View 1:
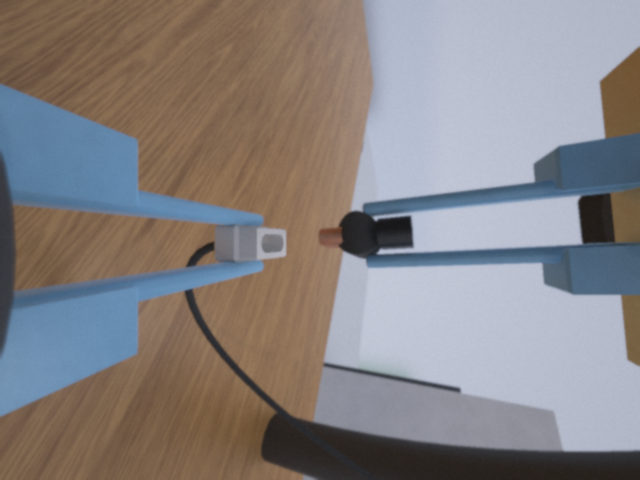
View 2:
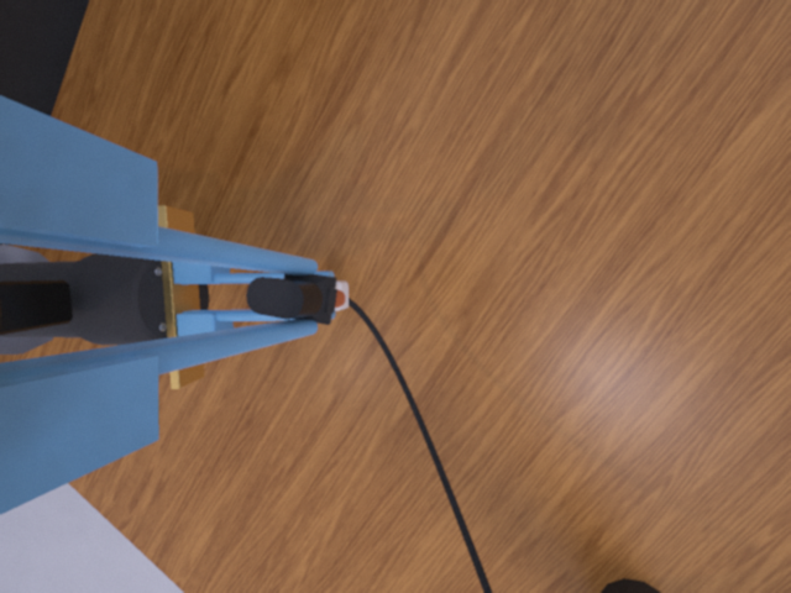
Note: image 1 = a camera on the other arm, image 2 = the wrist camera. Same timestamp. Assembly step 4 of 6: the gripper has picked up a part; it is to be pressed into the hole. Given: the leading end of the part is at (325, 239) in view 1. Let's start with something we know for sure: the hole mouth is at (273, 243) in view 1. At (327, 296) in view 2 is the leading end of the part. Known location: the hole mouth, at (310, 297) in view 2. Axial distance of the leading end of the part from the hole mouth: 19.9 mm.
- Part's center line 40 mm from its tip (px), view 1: (403, 233)
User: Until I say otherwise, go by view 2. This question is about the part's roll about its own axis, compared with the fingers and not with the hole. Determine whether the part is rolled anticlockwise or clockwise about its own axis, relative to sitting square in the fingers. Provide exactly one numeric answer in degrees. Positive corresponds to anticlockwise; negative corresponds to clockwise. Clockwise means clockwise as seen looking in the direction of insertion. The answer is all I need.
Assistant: -8
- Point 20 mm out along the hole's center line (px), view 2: (291, 301)
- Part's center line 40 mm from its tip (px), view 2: (280, 297)
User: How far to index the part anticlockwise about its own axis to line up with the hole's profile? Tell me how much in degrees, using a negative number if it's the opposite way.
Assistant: 9
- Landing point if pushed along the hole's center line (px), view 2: (342, 293)
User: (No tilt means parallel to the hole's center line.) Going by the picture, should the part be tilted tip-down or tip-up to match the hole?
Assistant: tip-up
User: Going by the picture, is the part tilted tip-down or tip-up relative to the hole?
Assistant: tip-down
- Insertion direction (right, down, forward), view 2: [0.22, -0.08, 0.97]
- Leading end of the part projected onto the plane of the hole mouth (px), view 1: (291, 239)
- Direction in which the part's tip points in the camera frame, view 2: [0.22, -0.01, 0.97]
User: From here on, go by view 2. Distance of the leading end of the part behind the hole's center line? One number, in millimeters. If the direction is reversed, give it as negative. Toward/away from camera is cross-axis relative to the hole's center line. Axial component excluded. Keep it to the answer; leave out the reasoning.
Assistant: -20
